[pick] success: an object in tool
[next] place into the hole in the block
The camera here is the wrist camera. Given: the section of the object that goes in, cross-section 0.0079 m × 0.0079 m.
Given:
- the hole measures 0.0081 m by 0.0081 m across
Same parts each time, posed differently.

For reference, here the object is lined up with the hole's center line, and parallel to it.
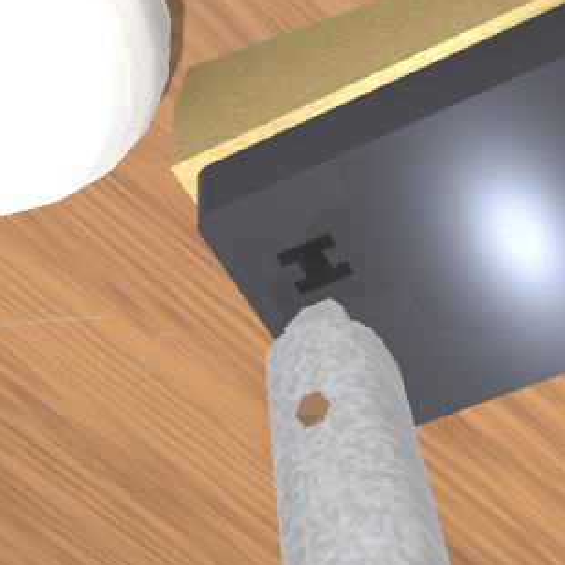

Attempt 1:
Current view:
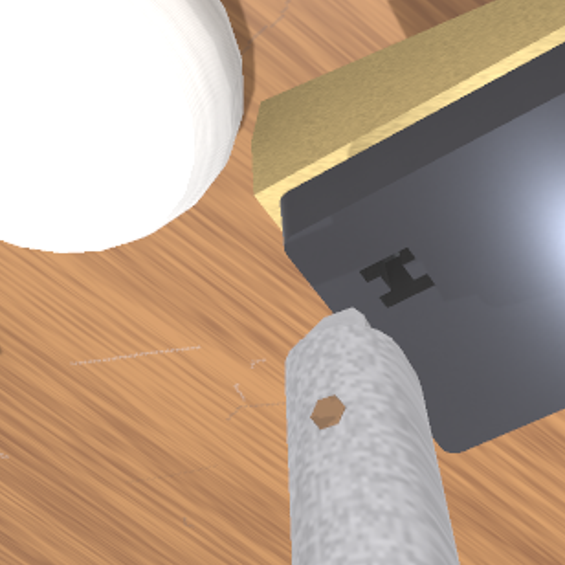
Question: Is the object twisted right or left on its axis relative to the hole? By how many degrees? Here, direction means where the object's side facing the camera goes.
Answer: 5° right
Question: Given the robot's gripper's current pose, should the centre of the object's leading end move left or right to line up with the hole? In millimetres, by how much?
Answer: 8.2 mm right
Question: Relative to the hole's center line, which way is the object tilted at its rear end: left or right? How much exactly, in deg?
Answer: 2° left
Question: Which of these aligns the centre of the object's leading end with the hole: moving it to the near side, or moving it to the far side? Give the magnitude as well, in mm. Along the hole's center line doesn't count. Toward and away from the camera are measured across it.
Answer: 8.0 mm to the far side

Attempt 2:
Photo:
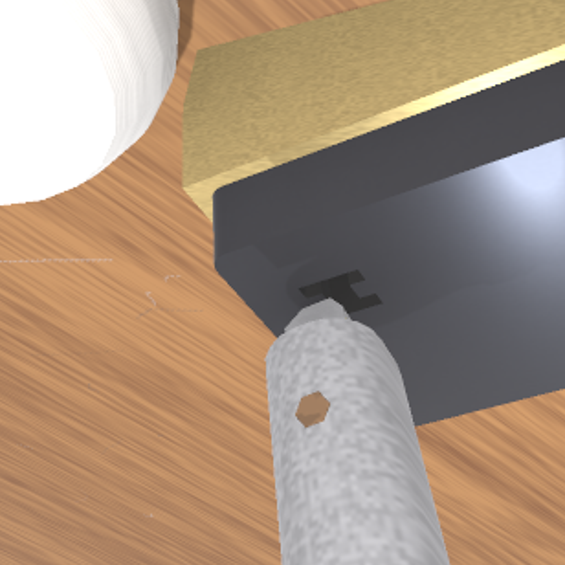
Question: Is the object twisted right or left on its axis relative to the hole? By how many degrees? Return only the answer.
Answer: 0°
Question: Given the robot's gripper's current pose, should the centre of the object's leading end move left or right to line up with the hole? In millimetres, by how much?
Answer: 2.6 mm right
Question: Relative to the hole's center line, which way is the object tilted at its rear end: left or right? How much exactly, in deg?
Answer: 1° right
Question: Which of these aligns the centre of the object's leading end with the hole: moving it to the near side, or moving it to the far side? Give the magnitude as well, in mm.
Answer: 2.4 mm to the near side

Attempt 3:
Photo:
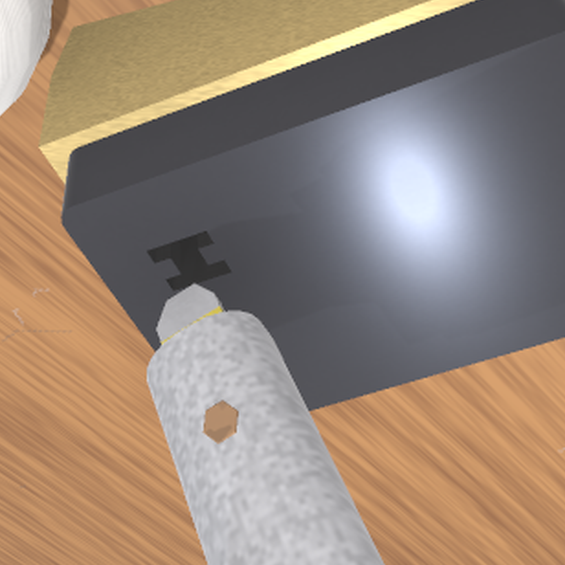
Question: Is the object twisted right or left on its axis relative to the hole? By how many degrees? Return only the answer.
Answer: 1° left
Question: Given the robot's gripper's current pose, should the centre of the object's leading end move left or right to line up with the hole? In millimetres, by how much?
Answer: 0.5 mm right
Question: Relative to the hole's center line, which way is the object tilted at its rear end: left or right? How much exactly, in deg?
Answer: 18° right
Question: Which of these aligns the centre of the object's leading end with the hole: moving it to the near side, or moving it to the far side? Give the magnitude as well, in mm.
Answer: 2.9 mm to the near side

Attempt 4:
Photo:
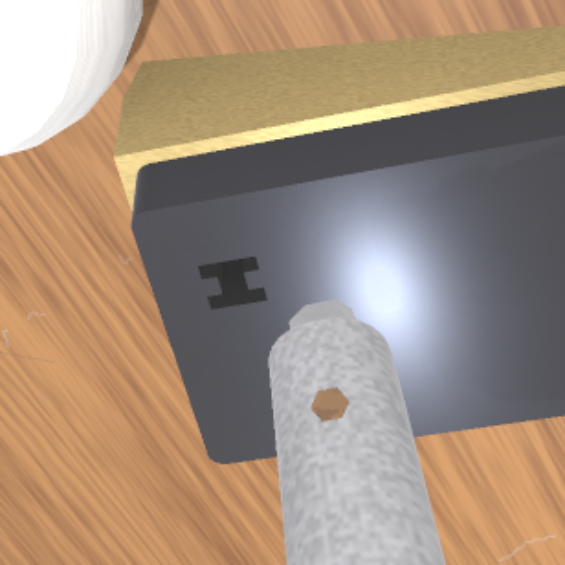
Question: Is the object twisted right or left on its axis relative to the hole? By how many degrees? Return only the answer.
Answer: 4° left
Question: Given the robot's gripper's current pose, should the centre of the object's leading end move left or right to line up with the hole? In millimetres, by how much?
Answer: 11.6 mm left
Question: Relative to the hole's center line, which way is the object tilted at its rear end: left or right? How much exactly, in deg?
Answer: 0°
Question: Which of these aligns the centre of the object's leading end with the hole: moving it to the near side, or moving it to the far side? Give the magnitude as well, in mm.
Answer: 1.8 mm to the far side

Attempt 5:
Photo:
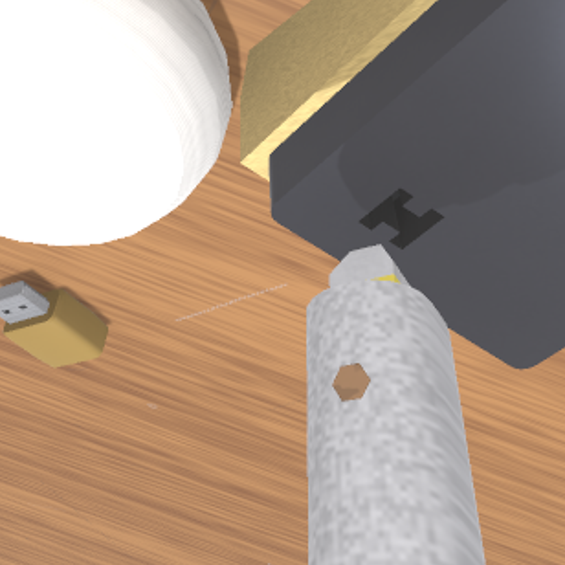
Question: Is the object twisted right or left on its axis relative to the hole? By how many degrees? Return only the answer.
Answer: 23° right
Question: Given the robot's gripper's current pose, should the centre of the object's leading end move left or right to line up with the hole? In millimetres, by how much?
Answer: 4.6 mm right
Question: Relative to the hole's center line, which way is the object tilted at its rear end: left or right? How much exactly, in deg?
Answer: 5° left
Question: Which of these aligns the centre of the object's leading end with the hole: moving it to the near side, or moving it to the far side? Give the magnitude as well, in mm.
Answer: 5.6 mm to the far side
